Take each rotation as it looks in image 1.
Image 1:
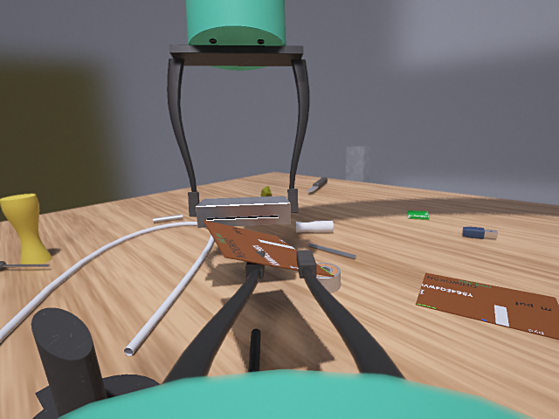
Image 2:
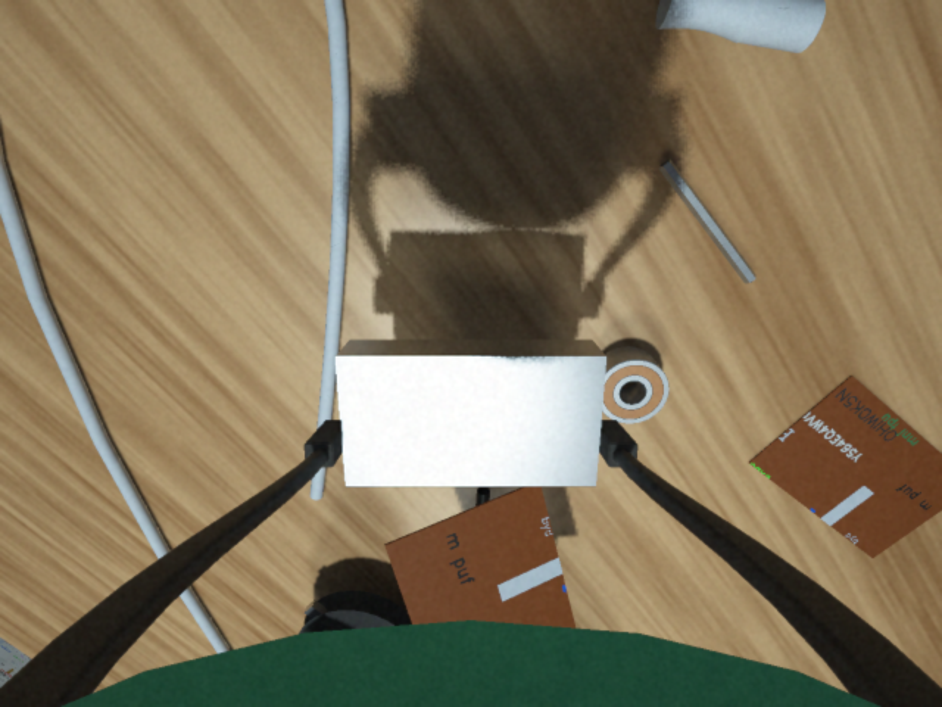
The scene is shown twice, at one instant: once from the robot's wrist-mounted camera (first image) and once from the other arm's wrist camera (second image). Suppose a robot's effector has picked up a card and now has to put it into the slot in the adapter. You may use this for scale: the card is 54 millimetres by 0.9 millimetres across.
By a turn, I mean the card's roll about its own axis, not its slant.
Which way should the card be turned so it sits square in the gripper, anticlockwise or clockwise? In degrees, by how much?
anticlockwise, 17.8 degrees
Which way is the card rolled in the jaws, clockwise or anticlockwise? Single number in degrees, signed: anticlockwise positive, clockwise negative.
-17.8
